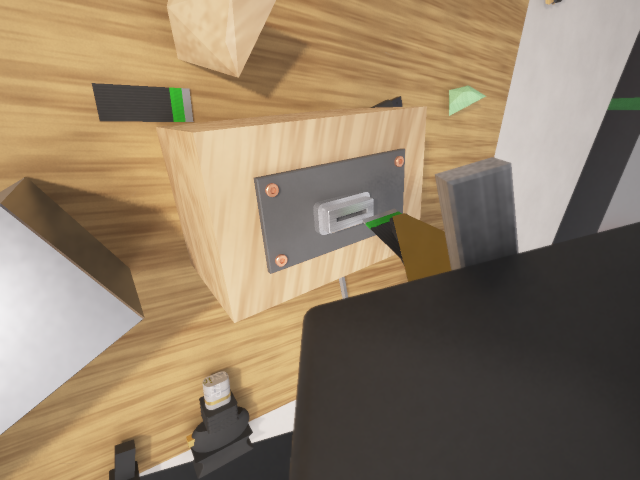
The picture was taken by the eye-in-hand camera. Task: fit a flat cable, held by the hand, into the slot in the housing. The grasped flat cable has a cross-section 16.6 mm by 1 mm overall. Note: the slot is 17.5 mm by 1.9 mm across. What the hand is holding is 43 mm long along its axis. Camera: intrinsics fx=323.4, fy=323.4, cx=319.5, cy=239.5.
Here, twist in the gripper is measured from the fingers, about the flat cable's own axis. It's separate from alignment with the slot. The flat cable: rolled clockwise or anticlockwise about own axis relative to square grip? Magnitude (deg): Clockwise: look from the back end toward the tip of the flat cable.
clockwise, 2 degrees
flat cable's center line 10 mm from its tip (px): (387, 222)
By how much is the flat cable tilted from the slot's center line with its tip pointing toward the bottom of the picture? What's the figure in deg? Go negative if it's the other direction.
-11
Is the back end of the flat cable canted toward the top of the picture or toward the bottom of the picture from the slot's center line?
down
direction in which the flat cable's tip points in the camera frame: [-0.25, -0.41, 0.87]
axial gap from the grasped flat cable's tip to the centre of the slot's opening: 4.3 mm
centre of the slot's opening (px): (352, 215)
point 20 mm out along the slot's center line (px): (383, 227)
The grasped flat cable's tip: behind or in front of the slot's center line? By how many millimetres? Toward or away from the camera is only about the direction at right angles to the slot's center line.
behind, 11.5 mm
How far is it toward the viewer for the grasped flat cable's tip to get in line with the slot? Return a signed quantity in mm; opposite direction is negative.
11.5
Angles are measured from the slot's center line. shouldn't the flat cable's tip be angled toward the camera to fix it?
yes
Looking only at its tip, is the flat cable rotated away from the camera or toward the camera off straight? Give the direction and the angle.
Away from the camera, 16°
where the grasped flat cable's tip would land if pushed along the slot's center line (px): (372, 212)
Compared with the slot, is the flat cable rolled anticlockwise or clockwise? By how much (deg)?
anticlockwise, 11 degrees
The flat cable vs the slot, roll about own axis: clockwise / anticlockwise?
anticlockwise
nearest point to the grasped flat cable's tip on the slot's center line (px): (358, 217)
